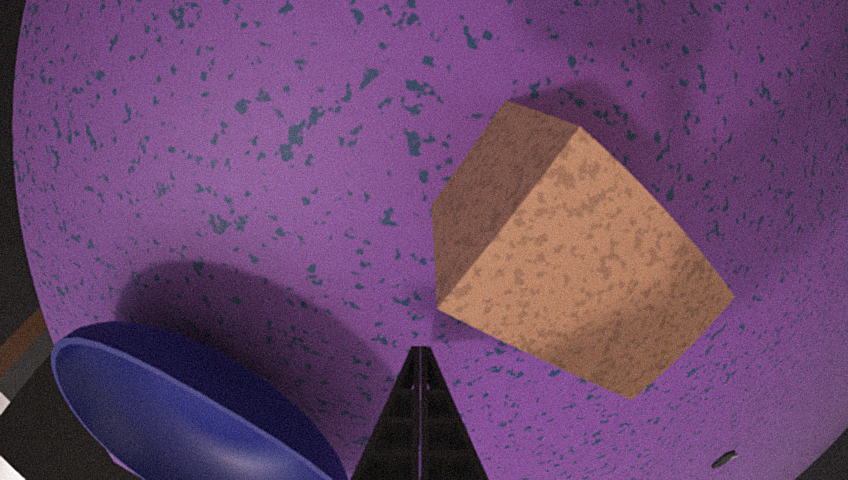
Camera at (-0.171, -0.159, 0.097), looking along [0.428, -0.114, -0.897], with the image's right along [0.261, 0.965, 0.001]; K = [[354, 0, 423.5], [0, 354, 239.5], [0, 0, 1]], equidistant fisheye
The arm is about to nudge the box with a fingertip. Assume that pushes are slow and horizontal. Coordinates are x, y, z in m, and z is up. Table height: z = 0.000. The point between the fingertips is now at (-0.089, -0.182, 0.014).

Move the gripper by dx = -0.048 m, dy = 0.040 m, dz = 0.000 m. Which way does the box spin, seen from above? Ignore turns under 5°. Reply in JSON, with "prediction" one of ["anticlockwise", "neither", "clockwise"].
{"prediction": "clockwise"}

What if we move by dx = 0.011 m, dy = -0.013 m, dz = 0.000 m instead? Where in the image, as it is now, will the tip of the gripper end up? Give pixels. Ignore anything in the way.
(394, 385)

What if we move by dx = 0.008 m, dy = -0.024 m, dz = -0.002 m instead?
(363, 381)
